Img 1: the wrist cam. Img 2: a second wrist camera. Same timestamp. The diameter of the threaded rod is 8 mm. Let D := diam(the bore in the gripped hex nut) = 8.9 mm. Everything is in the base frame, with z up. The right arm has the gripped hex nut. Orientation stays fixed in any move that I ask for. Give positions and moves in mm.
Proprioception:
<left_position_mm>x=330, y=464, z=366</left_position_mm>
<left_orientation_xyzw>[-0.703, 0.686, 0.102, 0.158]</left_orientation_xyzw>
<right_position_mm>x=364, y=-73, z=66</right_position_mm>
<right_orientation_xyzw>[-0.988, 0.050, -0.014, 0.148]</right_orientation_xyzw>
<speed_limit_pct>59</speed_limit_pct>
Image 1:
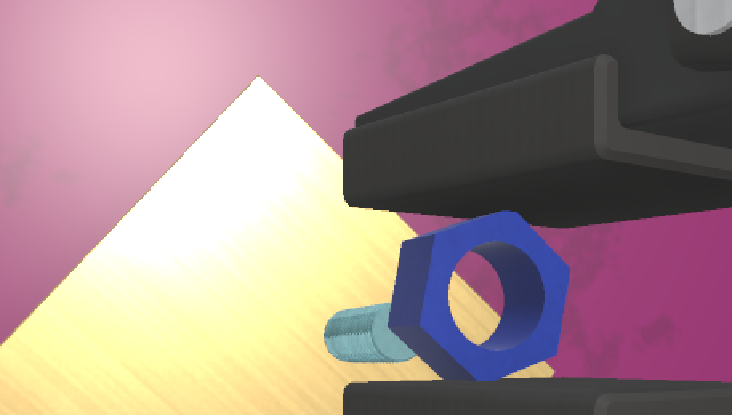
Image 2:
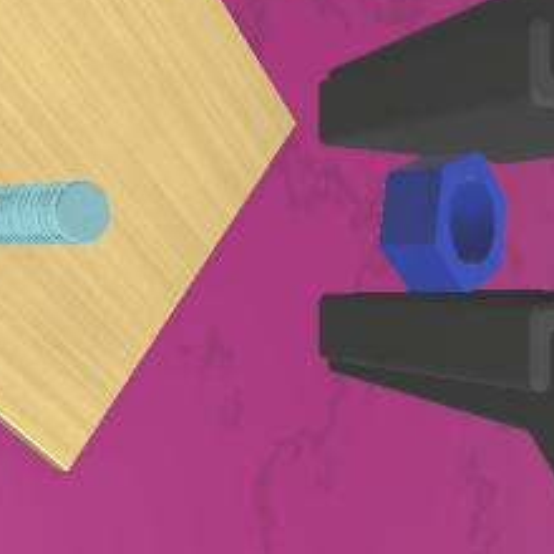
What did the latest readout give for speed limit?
59%
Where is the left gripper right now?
x=330, y=464, z=366
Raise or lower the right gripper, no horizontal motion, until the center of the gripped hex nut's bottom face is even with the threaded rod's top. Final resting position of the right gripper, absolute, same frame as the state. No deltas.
x=364, y=-73, z=25
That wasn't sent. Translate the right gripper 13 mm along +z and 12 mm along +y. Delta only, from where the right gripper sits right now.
x=0, y=12, z=13
